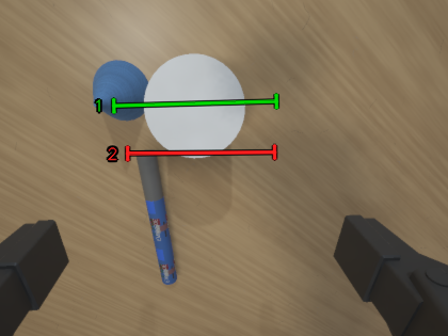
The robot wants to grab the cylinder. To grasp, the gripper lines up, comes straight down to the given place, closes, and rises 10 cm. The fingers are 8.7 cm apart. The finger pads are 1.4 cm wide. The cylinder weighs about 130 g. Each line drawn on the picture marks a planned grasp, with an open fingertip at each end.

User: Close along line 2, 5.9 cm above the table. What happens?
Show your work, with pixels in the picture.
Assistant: Open fingertips: (127, 153) and (274, 152)
Way in: clear.
The fingers overlap it by 1.7 cm from their tips.
They only catch its edge, so the first finger pushes it aside.
Answer: A finger catches its edge, and pushes it aside.
